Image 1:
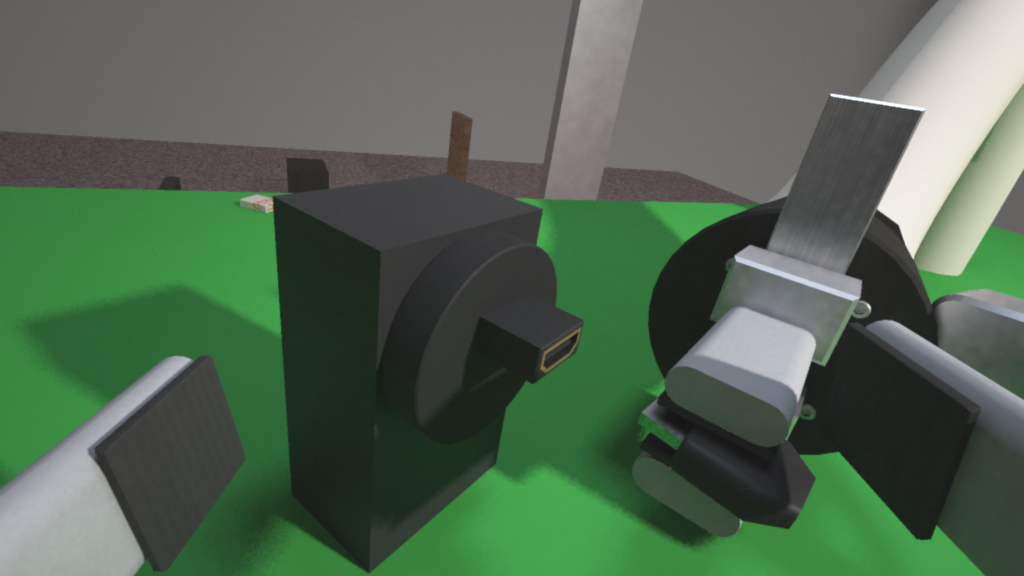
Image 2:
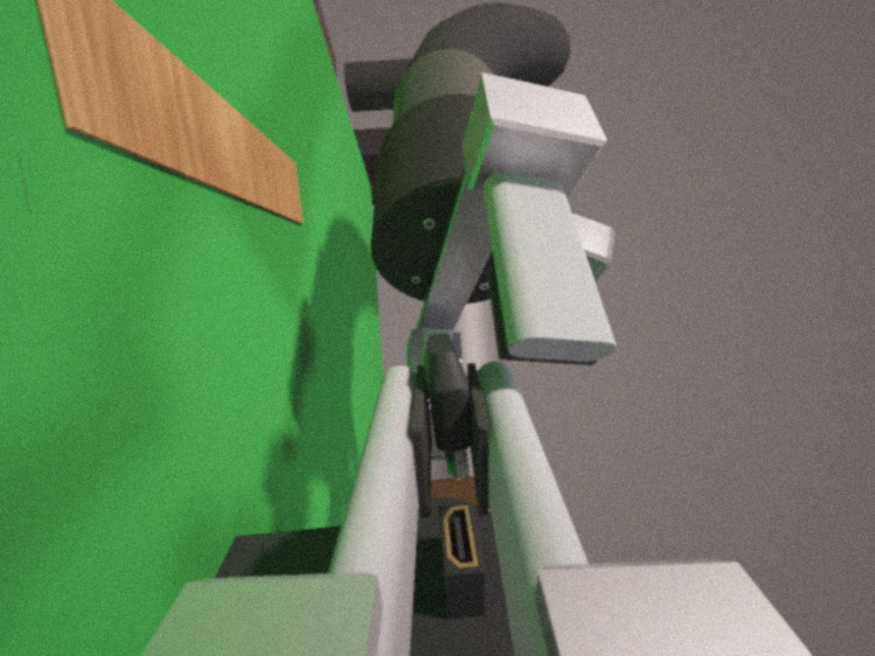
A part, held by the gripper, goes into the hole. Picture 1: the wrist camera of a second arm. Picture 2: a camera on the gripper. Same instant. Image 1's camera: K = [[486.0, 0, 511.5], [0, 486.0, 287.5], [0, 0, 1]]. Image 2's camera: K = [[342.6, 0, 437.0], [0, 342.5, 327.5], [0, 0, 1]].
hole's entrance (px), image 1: [560, 351]
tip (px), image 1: [654, 405]
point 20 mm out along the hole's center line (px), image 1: [641, 393]
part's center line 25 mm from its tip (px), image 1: [779, 487]
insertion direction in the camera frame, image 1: [-0.79, -0.37, 0.49]
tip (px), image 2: [455, 458]
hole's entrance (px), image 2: [459, 534]
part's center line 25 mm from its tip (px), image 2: [442, 359]
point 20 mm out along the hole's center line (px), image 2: [456, 475]
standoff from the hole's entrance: 23.6 mm
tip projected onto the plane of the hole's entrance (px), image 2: [458, 528]
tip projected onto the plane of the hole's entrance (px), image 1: [556, 353]
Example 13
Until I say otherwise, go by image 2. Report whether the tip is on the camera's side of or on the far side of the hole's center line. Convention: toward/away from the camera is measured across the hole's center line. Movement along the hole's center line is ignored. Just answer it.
far side
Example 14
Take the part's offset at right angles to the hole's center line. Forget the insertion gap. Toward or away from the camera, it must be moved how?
Toward the camera
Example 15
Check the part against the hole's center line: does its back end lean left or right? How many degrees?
left, 3.8°
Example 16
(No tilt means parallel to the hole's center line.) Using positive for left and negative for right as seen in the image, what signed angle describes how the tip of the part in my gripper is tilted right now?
-3.8°
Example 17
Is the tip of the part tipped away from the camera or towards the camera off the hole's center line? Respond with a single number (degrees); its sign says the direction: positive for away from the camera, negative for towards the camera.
-5.1
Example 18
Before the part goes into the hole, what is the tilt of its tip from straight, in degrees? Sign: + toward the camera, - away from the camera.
+5.1°
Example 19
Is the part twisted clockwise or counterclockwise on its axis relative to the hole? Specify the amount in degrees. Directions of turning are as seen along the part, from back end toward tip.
counterclockwise, 1.6°
